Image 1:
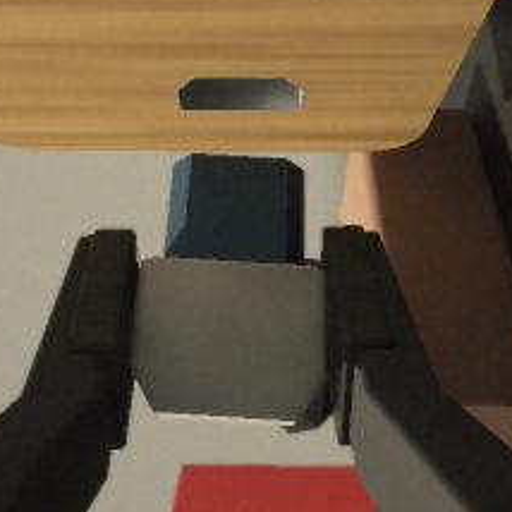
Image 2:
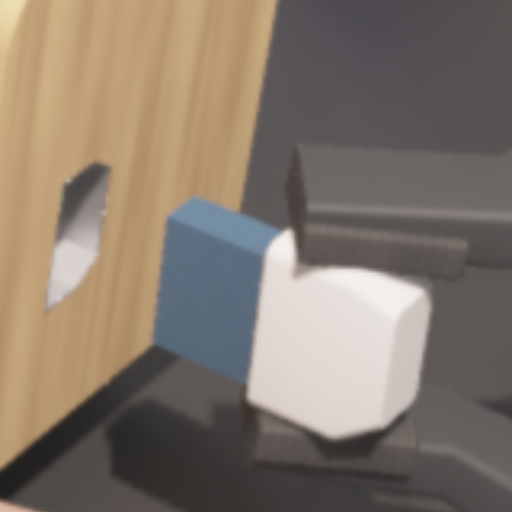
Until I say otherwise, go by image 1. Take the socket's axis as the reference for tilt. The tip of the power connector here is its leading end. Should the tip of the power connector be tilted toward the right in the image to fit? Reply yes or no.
no
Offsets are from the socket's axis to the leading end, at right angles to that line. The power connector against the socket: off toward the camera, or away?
toward the camera
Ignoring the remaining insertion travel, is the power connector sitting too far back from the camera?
No.
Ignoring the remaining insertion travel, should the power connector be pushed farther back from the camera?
Yes.
